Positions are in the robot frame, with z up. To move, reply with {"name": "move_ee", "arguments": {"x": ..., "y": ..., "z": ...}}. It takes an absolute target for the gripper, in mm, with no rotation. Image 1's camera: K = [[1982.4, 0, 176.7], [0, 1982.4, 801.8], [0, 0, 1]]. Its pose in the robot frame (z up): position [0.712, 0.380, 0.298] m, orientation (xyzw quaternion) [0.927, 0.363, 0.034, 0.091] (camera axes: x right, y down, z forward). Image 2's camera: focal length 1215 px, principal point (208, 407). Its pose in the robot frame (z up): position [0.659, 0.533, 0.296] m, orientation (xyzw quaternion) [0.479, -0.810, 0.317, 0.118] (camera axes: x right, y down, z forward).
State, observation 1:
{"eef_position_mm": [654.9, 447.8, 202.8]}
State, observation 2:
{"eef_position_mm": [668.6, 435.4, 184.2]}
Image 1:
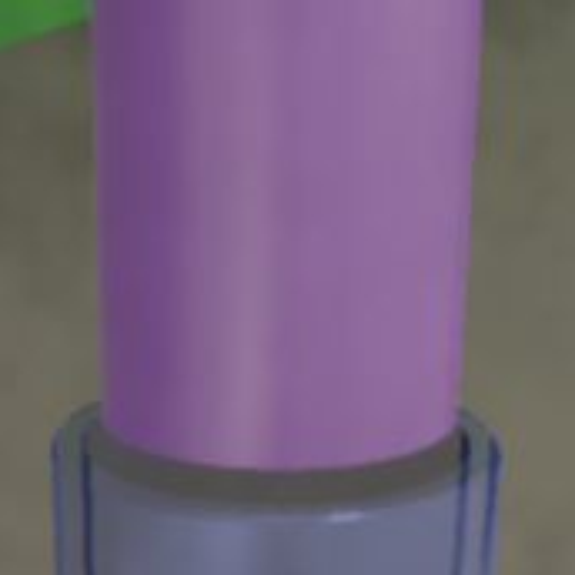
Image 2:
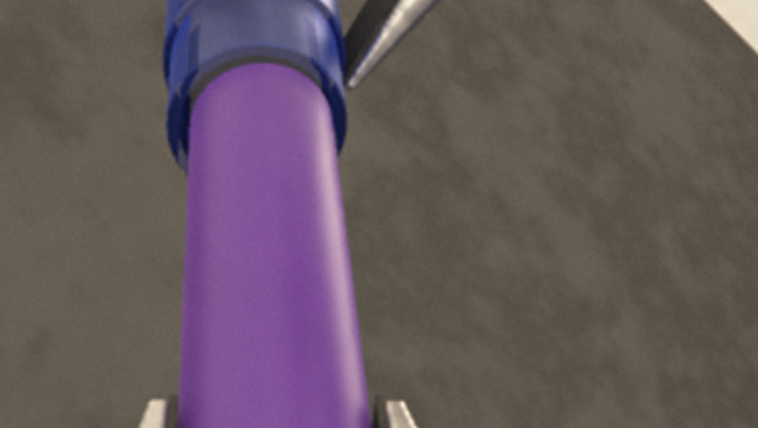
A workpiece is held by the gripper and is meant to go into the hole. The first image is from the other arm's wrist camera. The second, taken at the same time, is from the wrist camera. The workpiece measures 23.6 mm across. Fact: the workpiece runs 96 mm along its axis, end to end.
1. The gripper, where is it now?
[668.6, 435.4, 184.2]

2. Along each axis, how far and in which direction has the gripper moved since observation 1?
[13.7, -12.4, -18.6]
